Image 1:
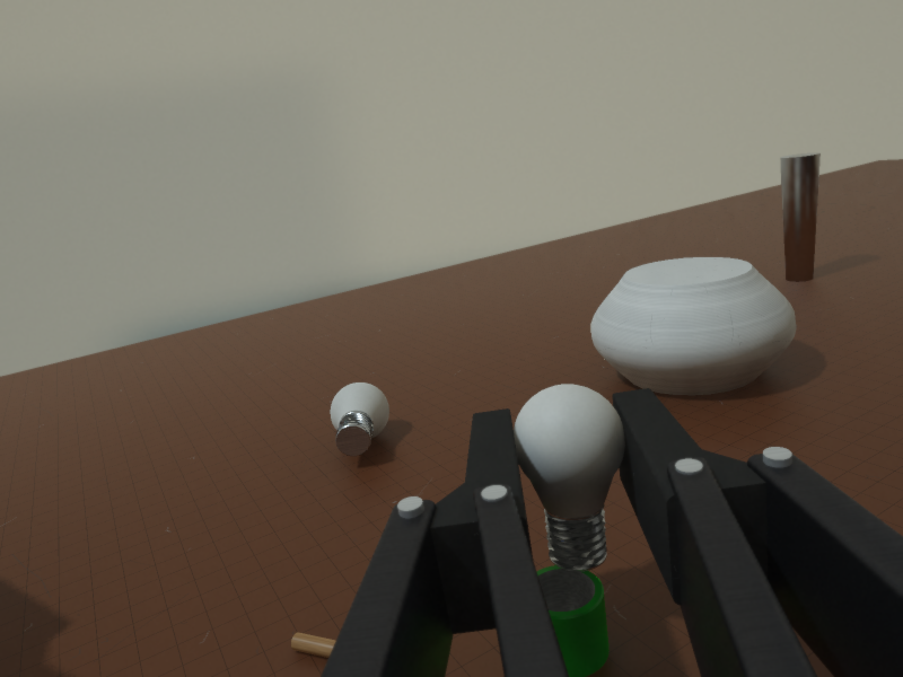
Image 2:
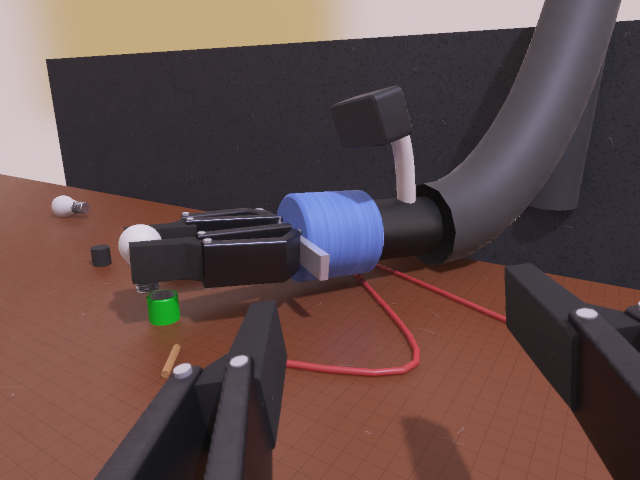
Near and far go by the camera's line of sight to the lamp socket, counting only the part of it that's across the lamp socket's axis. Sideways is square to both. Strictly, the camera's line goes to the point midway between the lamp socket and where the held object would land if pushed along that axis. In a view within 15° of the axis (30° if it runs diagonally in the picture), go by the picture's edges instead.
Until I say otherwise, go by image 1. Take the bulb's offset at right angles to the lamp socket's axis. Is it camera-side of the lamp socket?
No.

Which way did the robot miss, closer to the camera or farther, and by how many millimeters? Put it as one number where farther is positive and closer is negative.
+7.8 mm

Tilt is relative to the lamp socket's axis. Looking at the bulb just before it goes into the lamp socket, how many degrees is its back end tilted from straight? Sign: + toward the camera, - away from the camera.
-3°

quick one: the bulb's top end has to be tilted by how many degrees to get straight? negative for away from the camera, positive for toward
+3°

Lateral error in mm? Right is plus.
4.5 mm
